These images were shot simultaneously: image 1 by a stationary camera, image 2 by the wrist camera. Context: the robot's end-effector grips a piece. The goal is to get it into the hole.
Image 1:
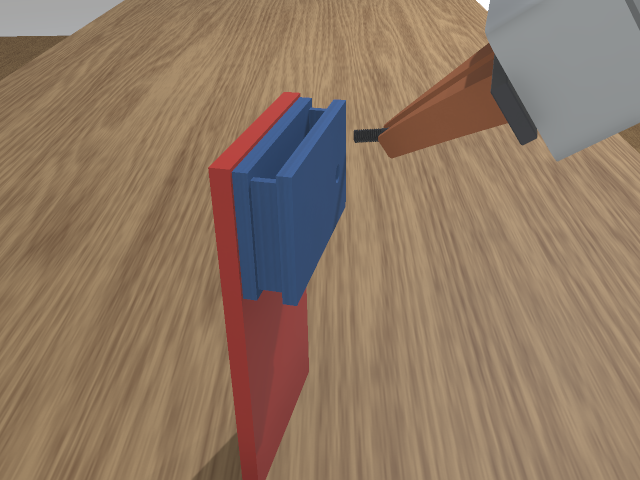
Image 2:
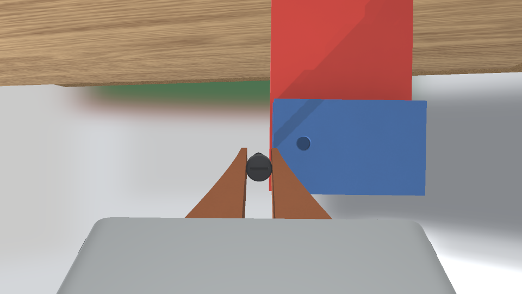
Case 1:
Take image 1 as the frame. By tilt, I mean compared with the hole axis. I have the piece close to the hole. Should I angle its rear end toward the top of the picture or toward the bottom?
Bottom
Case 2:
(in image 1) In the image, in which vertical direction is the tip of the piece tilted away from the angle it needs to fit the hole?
Down
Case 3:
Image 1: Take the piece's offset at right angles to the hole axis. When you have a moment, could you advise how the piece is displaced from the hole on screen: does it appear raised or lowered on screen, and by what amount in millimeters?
Raised, 16.2 mm
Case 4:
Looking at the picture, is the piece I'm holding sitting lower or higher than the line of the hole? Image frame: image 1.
higher
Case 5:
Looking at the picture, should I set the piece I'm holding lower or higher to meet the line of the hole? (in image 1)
lower
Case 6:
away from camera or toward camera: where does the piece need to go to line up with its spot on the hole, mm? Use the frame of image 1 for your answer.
toward camera, 18.4 mm
